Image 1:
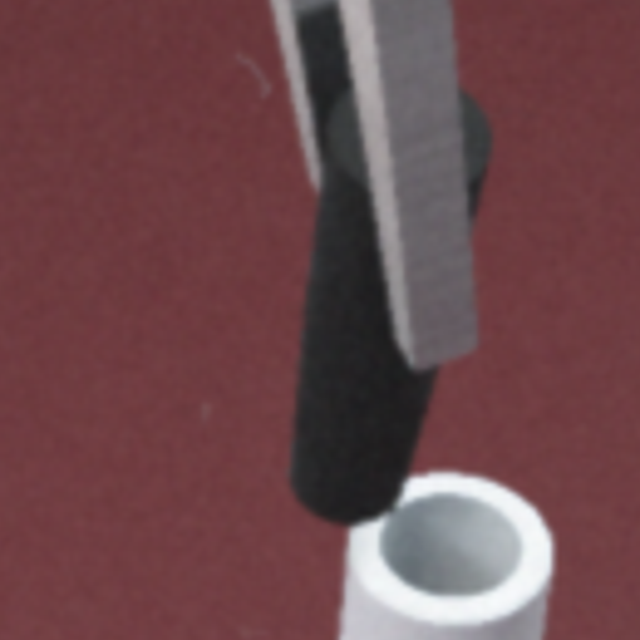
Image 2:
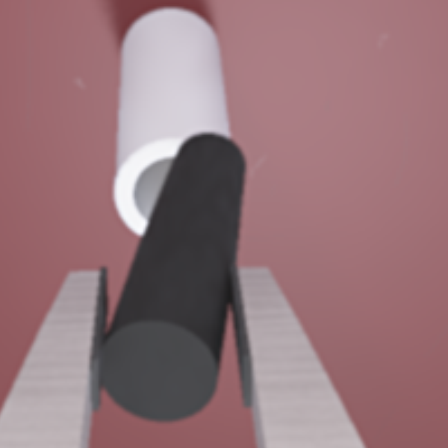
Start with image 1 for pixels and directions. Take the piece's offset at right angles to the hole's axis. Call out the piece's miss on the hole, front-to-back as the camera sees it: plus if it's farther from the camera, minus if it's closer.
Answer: +0.9 mm

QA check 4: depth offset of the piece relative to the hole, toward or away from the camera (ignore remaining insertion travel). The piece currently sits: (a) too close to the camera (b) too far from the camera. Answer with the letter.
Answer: b

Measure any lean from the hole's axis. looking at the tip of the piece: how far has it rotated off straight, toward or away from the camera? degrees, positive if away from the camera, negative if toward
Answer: +8°

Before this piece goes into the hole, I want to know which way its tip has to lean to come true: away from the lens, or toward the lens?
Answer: Toward the lens

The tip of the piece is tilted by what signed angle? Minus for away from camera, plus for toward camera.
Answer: -8°

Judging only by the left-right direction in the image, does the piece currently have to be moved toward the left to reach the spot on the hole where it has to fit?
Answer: No

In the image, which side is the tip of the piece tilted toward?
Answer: Left

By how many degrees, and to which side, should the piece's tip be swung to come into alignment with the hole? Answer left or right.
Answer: 3 degrees, right
